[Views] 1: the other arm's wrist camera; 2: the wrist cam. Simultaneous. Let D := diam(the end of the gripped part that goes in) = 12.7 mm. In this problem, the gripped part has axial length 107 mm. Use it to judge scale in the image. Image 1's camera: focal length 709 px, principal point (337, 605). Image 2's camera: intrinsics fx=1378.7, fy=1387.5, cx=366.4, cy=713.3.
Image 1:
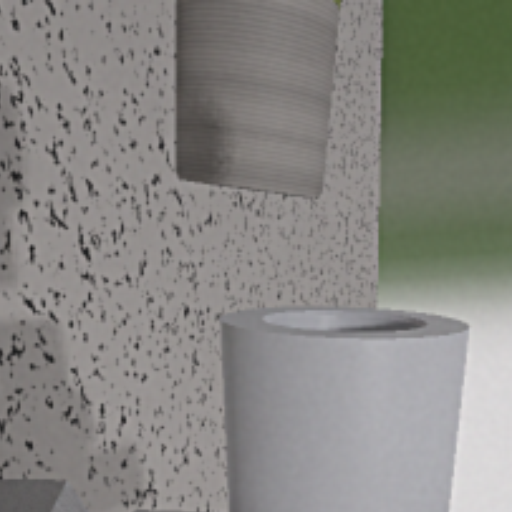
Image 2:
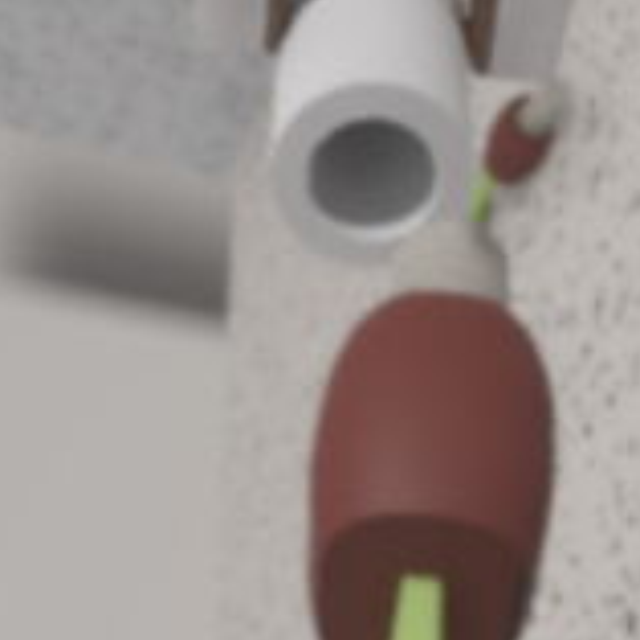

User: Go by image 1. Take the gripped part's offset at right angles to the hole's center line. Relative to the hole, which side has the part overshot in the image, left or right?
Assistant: Left

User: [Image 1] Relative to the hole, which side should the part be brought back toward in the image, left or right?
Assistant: Right

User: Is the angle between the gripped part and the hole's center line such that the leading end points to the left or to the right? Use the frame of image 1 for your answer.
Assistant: left

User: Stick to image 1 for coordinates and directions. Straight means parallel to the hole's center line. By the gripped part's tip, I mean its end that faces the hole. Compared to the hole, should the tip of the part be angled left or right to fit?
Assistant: Right.

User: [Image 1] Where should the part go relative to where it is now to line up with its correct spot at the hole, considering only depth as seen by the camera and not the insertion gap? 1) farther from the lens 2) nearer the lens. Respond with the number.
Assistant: 2

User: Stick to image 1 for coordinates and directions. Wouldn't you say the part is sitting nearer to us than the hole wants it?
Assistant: No

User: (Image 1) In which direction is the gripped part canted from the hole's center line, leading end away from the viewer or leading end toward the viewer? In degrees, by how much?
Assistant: 1 deg away
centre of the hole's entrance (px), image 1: (345, 320)
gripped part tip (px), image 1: (249, 189)
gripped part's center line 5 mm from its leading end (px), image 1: (253, 120)
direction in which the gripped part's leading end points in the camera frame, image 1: [-0.12, 0.87, 0.48]
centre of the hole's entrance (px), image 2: (373, 180)
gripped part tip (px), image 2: (450, 268)
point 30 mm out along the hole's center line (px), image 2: (371, 362)
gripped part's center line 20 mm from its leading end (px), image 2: (439, 391)
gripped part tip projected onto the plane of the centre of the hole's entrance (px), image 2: (448, 212)
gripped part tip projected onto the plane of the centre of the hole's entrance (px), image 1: (252, 313)
